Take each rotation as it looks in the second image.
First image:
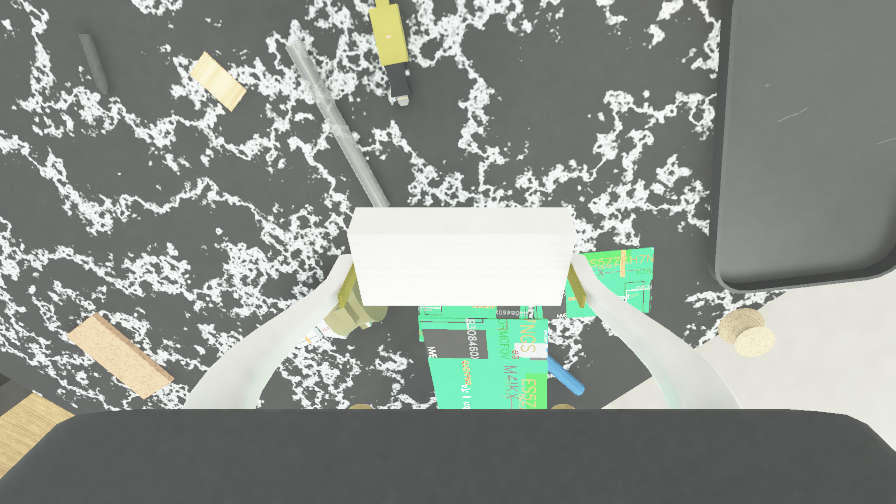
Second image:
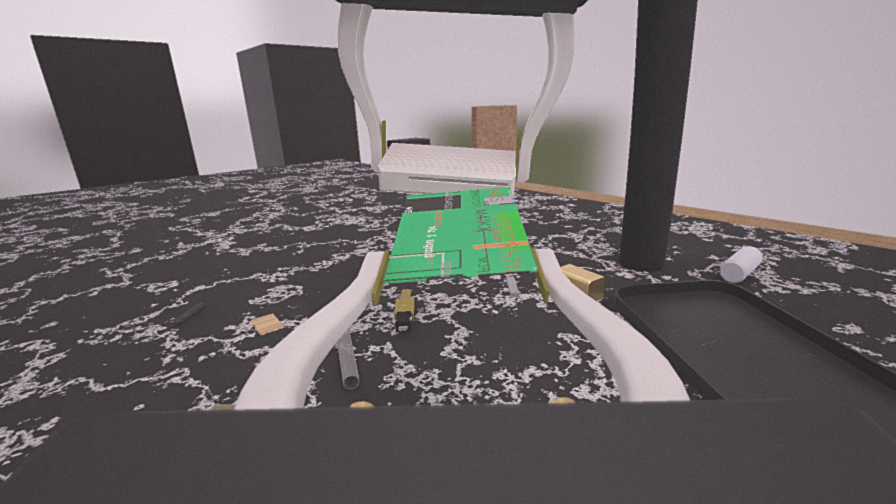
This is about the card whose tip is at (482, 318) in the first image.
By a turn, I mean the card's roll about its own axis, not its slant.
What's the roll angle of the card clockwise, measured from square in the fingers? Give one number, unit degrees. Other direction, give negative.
-4
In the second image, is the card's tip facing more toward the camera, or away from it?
Away
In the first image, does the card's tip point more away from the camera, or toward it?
Toward
